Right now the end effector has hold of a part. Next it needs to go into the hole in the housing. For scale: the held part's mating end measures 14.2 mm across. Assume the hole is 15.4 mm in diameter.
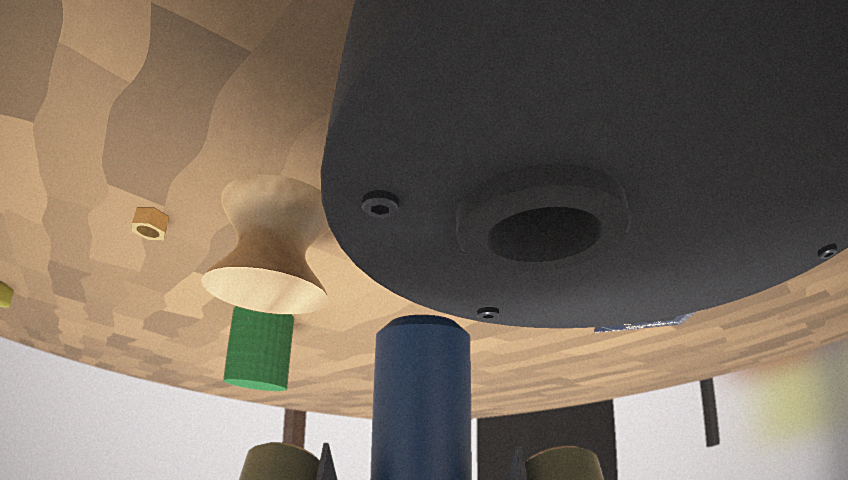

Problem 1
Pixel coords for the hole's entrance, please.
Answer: [545, 237]
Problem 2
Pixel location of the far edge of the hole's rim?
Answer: [539, 262]
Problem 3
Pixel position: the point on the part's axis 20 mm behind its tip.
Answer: [421, 457]
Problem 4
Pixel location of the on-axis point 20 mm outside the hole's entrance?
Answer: [558, 392]
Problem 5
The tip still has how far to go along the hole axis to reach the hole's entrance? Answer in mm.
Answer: 7 mm
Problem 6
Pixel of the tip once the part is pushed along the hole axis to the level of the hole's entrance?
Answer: [423, 282]
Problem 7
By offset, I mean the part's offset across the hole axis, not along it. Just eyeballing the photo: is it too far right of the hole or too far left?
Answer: It's too far left.
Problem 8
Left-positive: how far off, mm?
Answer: 18 mm
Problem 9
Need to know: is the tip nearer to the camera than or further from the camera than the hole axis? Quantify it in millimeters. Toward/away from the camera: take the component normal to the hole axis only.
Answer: Further, 14 mm
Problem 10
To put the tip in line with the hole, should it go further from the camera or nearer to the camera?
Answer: Nearer
